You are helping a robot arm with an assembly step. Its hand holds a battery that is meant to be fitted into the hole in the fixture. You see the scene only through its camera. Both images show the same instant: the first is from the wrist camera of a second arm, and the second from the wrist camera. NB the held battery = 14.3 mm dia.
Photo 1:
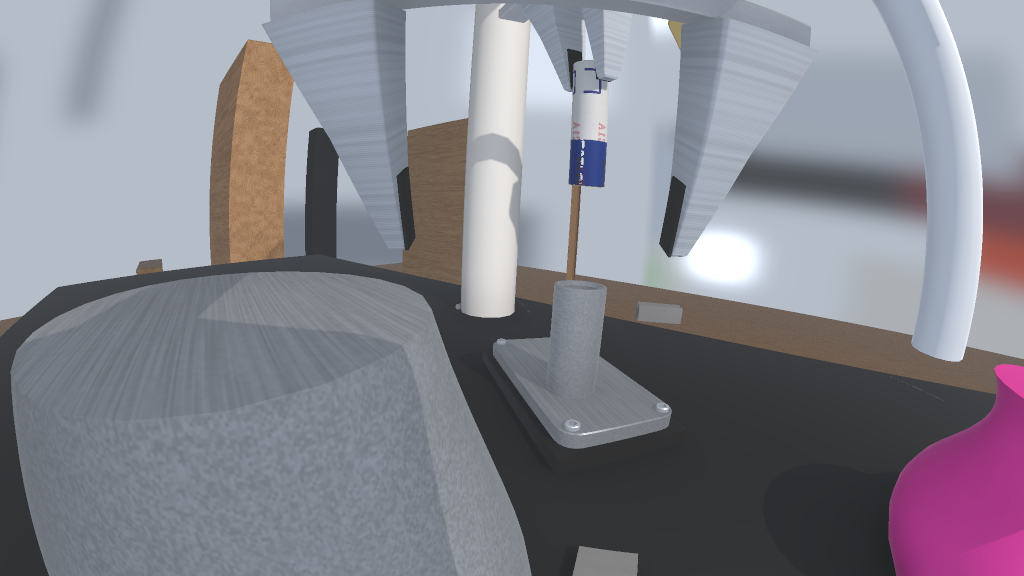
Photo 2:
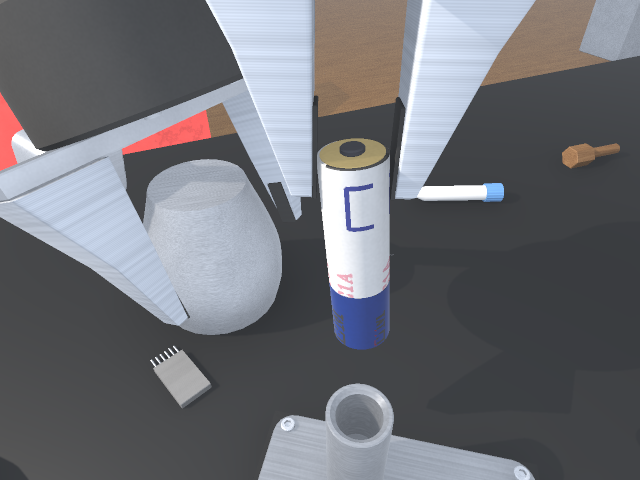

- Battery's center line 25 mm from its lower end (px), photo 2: [357, 253]
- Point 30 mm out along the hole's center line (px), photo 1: [586, 211]
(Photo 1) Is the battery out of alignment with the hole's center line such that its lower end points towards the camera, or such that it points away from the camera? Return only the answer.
Away
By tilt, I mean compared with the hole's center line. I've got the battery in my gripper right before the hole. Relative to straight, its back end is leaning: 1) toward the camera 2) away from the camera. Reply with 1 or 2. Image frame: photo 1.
1
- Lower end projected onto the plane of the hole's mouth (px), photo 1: [579, 285]
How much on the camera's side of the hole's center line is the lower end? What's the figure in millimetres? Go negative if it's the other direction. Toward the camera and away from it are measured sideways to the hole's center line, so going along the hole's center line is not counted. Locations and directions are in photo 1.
1.7
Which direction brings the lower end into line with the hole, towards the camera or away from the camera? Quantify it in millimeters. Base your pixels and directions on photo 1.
1.7 mm away
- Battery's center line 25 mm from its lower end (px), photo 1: [589, 124]
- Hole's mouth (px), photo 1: [580, 284]
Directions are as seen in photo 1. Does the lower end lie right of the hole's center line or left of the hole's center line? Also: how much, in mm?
0.5 mm left
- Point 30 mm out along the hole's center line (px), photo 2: [364, 356]
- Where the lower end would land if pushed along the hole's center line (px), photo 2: [356, 408]
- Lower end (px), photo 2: [361, 328]
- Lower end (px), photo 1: [586, 186]
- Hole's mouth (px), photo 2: [359, 413]
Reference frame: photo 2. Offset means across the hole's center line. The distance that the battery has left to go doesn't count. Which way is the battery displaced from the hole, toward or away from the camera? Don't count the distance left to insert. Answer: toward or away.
away
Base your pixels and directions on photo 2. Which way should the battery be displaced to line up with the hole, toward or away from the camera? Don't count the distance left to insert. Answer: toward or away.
toward
